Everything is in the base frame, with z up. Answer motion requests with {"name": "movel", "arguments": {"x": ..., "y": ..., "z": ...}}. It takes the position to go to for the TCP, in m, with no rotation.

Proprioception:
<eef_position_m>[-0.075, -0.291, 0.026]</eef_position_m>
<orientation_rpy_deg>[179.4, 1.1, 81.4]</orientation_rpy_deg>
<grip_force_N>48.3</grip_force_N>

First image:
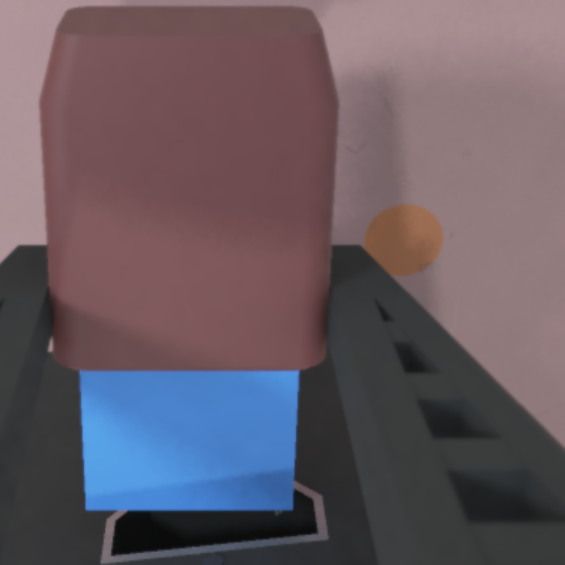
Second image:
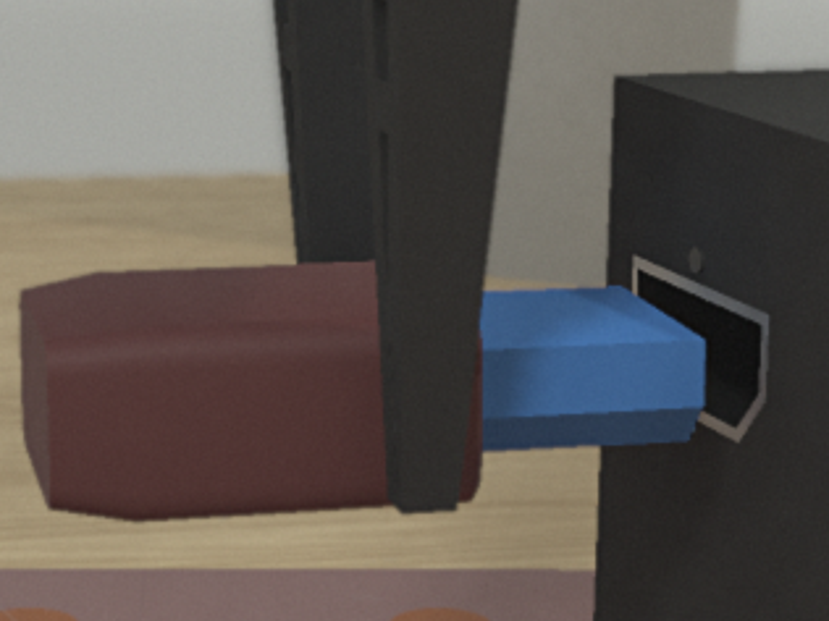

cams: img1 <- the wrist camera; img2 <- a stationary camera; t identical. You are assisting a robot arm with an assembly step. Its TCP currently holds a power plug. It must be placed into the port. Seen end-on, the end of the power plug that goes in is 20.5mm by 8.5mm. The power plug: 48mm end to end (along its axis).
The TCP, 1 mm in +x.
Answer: {"name": "movel", "arguments": {"x": -0.074, "y": -0.291, "z": 0.026}}
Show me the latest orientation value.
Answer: [179.4, 1.1, 81.4]
